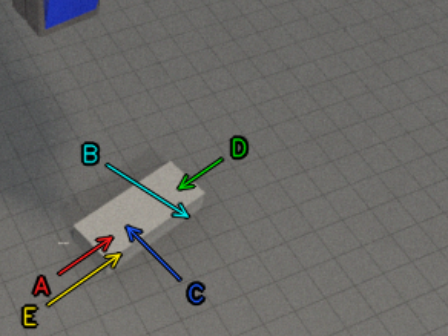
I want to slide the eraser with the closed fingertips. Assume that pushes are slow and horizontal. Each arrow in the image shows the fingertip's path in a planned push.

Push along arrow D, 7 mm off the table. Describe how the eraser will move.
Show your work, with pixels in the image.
The push goes from [221, 159] to [179, 188].
In the image, it goes mostly left.
The center of mass is at [139, 216].
The push's line passes through the center of mass.
Pushing left, through the center of mass, slides it with almost no turn.
Answer: It slides along with almost no turn.
